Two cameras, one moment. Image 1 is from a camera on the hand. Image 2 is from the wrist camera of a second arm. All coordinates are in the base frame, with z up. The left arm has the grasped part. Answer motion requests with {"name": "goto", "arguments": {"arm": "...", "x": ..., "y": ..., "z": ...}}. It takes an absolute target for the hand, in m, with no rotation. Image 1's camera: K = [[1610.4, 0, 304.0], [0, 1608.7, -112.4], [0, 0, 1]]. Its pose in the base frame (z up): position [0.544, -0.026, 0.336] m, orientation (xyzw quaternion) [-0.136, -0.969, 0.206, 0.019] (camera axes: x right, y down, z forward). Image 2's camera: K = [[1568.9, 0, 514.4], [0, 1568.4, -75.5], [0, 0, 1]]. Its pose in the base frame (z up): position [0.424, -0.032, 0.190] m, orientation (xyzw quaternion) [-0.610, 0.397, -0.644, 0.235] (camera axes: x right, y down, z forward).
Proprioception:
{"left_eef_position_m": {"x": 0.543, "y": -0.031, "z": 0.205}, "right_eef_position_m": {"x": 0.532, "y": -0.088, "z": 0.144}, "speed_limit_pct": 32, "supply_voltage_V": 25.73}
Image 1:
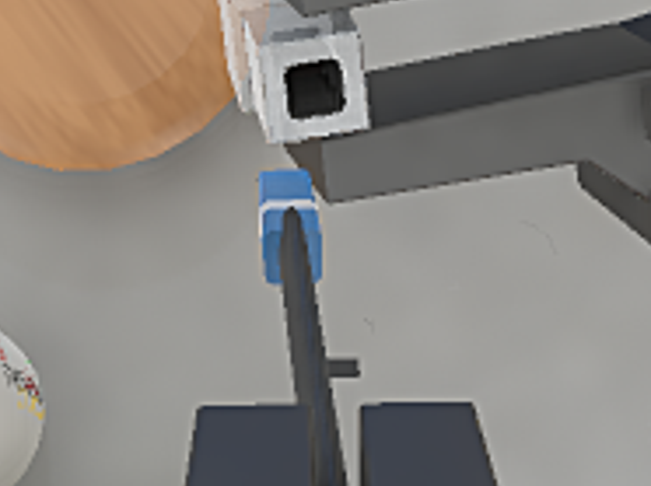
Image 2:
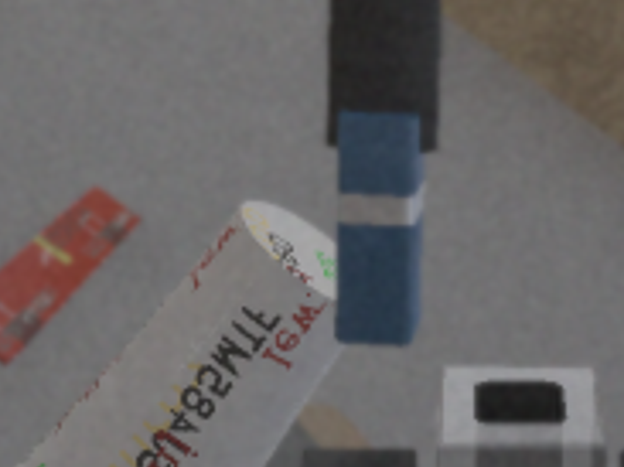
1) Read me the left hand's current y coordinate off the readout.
-0.031

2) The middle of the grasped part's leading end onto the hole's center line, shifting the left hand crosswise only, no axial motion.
{"name": "goto", "arguments": {"arm": "left", "x": 0.536, "y": -0.039, "z": 0.211}}

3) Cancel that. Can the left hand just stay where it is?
{"name": "goto", "arguments": {"arm": "left", "x": 0.543, "y": -0.031, "z": 0.205}}

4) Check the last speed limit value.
32%
